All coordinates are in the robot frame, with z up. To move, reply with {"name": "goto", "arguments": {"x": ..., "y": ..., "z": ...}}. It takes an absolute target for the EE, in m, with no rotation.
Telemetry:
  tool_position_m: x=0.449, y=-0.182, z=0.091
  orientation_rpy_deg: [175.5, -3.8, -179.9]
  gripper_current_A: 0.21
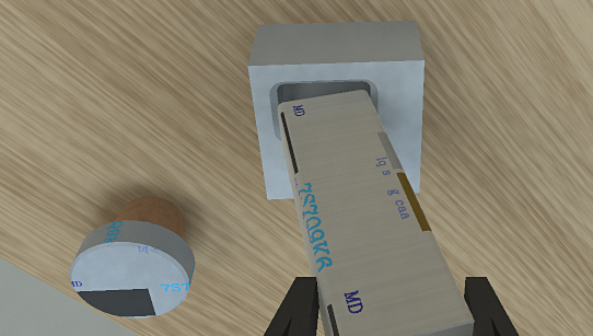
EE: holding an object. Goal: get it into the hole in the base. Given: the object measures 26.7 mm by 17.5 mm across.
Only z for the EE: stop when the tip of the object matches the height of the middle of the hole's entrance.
{"name": "goto", "arguments": {"x": 0.449, "y": -0.182, "z": 0.088}}
